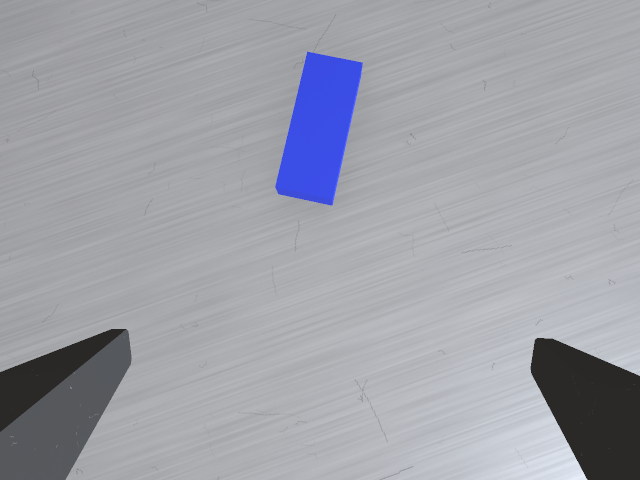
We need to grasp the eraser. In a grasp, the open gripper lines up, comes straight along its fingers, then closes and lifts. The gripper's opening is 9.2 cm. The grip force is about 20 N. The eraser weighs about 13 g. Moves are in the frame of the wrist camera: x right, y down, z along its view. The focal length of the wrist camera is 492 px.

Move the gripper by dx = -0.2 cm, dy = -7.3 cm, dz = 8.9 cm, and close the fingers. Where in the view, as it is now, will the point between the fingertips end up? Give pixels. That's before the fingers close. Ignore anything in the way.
(320, 124)

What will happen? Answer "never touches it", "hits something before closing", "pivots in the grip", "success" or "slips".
success

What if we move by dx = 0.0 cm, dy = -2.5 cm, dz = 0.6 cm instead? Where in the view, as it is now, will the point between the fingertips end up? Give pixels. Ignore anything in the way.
(328, 238)

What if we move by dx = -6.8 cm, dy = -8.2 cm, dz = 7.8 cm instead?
(149, 92)
